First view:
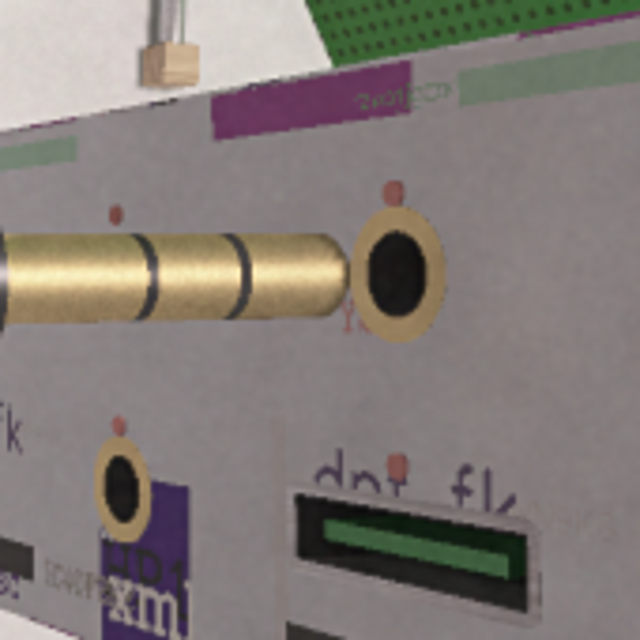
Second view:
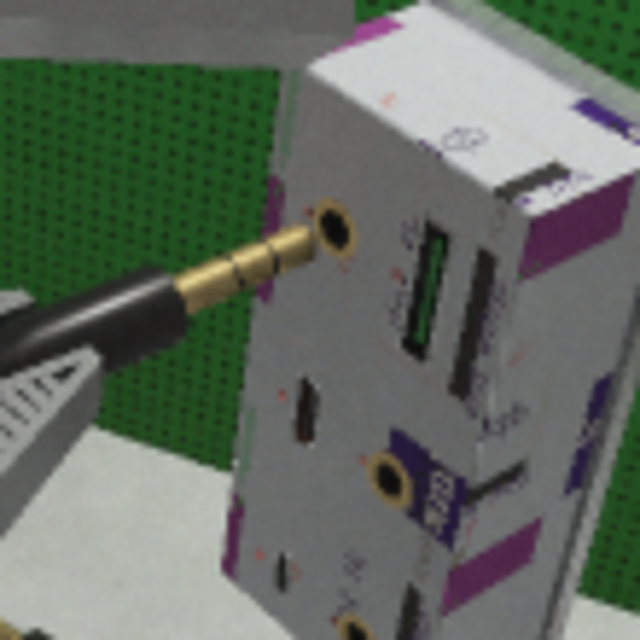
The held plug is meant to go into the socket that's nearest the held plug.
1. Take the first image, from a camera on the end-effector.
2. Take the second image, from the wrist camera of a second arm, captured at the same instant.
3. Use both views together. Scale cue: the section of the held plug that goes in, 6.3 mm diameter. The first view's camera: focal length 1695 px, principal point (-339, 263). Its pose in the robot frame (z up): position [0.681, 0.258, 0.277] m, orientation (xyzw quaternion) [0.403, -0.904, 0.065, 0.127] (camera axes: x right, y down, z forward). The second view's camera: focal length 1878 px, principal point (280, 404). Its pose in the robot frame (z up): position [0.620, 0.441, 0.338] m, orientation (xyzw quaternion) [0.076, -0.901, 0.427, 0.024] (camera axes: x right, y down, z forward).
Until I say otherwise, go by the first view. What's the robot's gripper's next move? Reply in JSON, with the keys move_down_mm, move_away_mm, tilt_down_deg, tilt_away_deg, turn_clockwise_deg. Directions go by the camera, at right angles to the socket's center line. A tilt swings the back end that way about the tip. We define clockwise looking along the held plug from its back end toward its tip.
{"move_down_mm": 0.0, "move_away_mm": 0.0, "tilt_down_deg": 0, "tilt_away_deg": 0, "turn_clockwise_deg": 0}

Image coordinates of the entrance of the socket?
(396, 274)

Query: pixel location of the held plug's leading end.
(330, 275)

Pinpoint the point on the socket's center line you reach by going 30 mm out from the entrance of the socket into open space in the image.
(40, 278)

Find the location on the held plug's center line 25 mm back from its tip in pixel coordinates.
(29, 279)

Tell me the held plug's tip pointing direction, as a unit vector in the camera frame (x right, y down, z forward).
[0.96, -0.01, 0.28]

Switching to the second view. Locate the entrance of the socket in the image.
(334, 229)

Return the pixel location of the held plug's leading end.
(308, 241)

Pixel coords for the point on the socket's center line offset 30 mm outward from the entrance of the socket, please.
(190, 291)

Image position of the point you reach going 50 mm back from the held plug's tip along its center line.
(52, 351)

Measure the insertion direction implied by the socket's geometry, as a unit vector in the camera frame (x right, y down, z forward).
[0.74, -0.36, 0.57]

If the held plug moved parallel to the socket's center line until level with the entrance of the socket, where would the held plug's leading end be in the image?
(334, 229)

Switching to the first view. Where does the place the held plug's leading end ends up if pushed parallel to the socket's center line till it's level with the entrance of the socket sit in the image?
(396, 274)
